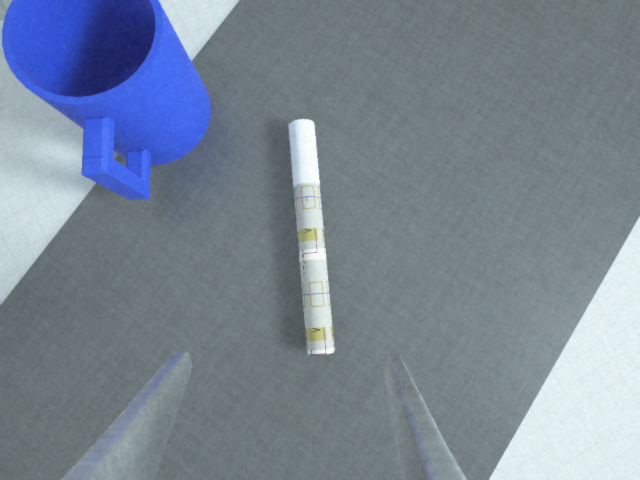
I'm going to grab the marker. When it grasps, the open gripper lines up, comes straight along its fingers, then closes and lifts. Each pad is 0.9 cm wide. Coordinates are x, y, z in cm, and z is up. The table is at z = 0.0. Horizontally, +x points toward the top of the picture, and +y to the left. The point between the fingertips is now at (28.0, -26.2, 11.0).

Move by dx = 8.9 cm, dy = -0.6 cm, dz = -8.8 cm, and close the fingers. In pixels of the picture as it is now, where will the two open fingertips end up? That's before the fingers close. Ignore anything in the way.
(254, 180) and (366, 182)

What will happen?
The fingers miss it, and close on air.

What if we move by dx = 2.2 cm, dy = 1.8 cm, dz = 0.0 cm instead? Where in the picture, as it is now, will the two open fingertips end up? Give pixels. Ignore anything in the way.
(140, 293) and (329, 296)

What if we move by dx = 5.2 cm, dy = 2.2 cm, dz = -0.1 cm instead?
(137, 209) and (320, 212)
